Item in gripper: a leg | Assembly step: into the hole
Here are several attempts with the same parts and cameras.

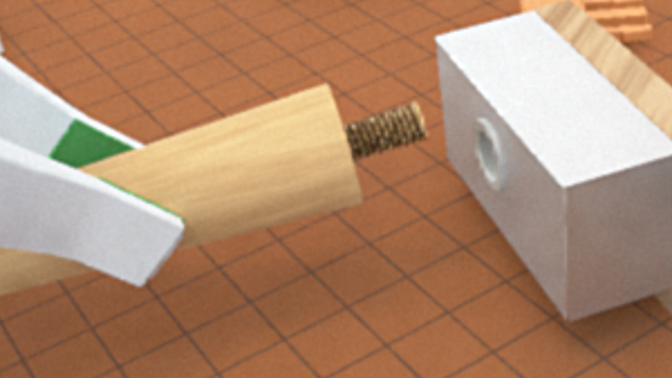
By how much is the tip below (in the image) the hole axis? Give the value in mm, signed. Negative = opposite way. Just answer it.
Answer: -11.7
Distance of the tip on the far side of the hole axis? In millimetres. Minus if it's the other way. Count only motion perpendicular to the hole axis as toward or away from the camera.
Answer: 3.3

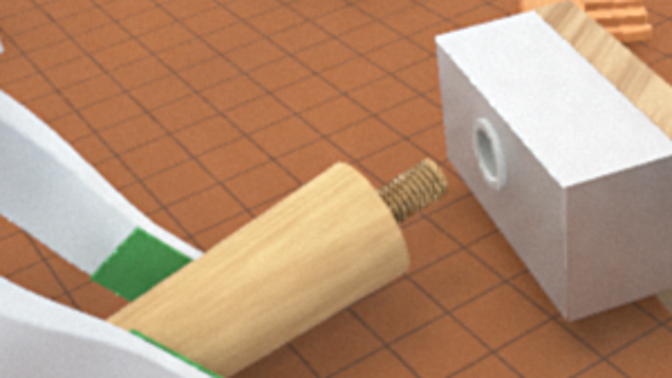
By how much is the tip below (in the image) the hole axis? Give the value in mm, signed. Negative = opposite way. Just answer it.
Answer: 1.6
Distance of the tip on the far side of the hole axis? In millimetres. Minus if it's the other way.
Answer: 1.0

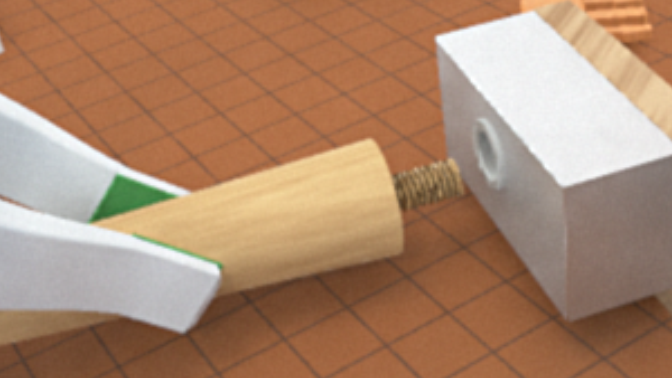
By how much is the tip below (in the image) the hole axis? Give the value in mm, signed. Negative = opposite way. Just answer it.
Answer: 3.2
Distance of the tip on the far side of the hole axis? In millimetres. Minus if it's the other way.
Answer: 15.9

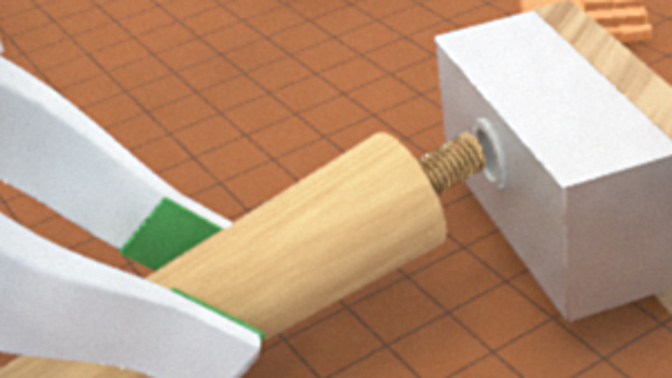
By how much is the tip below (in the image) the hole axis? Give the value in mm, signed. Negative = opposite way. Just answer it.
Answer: -1.7
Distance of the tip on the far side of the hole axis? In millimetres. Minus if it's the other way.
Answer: -1.1

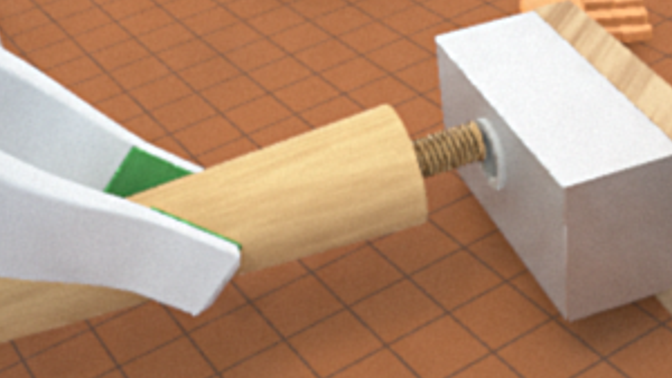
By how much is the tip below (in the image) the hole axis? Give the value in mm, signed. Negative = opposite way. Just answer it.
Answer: -3.8
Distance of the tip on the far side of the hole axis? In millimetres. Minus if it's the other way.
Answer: 2.5

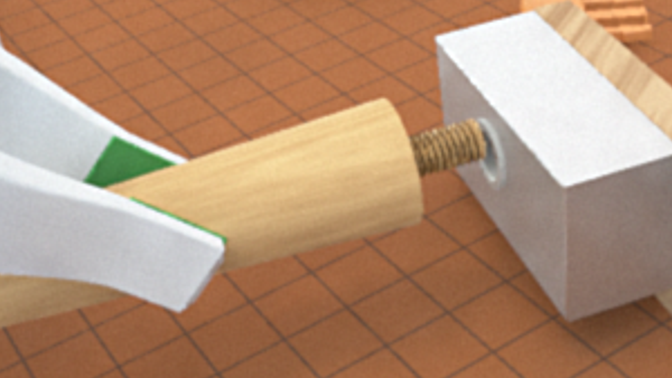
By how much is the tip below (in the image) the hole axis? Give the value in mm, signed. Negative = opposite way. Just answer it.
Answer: -4.0
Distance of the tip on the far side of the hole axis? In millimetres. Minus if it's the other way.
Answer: -8.3

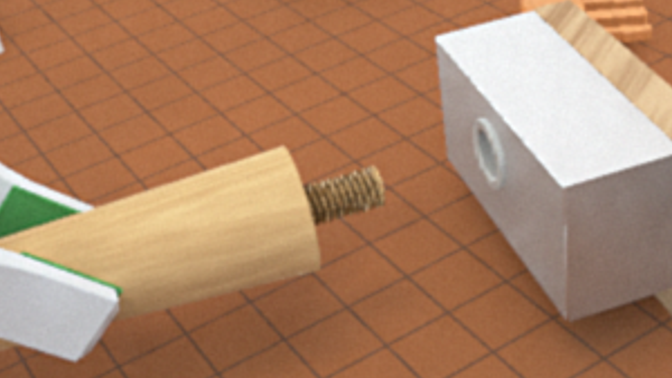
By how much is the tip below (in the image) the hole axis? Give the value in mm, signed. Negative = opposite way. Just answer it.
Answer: 0.0
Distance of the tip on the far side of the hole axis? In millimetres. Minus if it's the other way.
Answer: 0.0

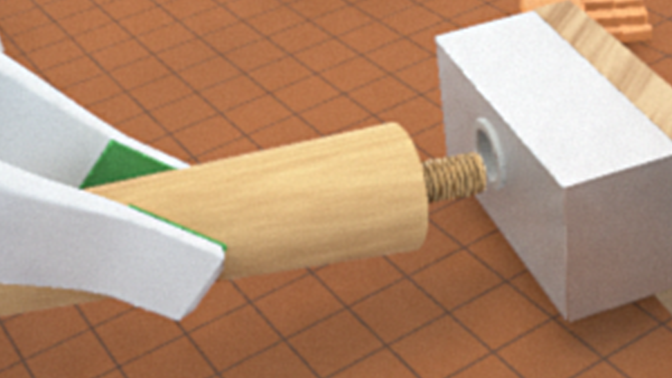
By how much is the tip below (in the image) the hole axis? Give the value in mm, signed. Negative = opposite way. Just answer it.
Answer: 3.4
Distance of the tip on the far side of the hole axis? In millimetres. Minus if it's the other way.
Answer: -4.1
